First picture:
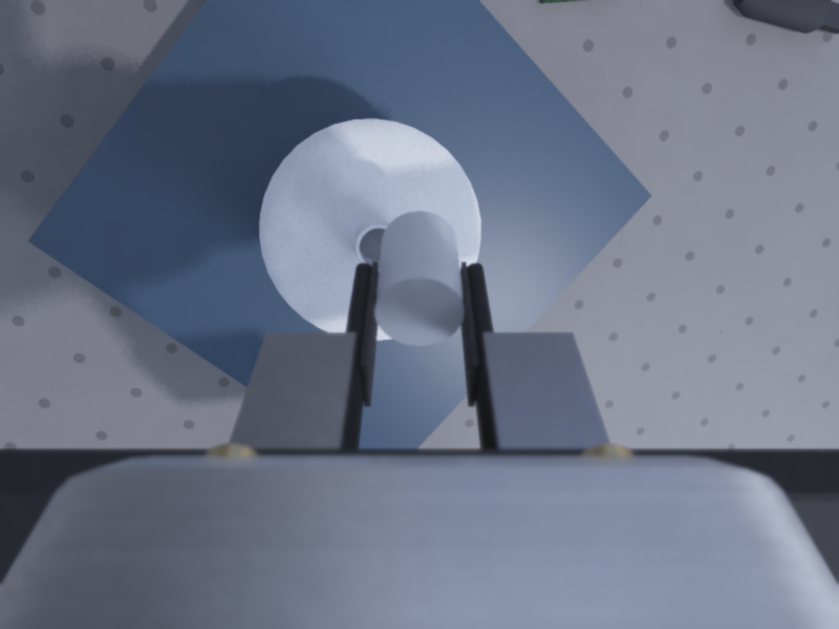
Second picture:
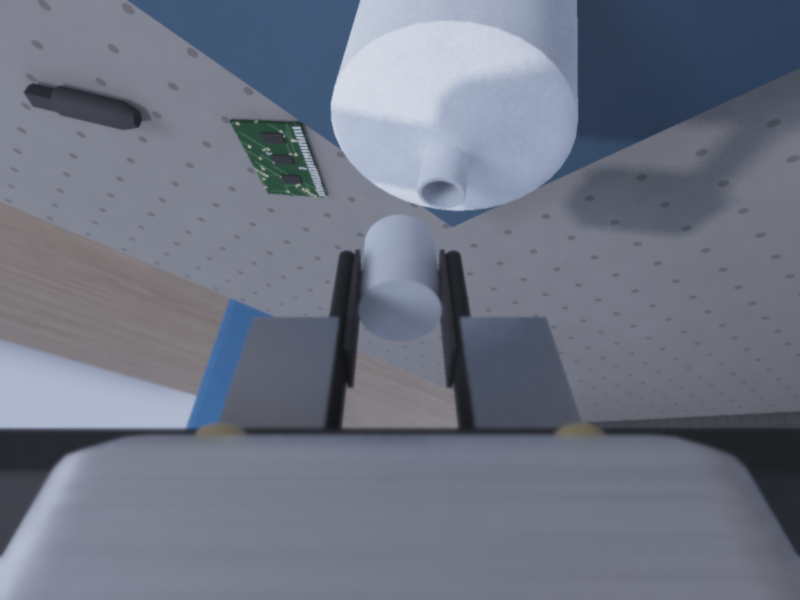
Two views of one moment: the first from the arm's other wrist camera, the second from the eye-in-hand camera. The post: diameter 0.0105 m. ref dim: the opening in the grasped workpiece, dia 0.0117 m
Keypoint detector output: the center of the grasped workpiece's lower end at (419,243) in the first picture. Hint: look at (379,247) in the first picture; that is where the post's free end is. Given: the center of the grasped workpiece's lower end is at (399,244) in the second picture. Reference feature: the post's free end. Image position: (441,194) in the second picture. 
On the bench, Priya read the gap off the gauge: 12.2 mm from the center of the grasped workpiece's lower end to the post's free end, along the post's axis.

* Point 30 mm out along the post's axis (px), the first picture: (393,278)
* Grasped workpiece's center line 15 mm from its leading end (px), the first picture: (419,290)
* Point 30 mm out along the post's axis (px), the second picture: (422,321)
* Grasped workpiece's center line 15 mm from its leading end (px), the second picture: (399,290)
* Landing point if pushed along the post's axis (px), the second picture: (408,198)
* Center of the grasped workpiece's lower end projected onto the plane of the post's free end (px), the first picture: (411,234)
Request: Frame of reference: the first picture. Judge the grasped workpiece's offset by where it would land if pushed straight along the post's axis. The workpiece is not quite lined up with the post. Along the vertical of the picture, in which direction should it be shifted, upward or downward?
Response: Downward
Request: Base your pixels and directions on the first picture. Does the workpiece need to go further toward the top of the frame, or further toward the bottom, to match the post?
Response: Further toward the bottom
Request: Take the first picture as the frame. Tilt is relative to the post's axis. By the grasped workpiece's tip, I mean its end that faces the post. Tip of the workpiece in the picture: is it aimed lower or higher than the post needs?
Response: higher
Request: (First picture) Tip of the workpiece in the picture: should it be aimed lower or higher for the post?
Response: lower
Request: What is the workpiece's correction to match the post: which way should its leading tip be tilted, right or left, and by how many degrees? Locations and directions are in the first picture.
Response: Left, 8 degrees
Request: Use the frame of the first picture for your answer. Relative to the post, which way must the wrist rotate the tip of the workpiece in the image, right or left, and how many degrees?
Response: Left, 8 degrees
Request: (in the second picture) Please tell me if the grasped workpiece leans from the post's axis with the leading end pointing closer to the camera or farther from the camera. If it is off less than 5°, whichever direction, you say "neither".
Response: Farther
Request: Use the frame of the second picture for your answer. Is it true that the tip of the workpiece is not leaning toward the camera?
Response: Yes
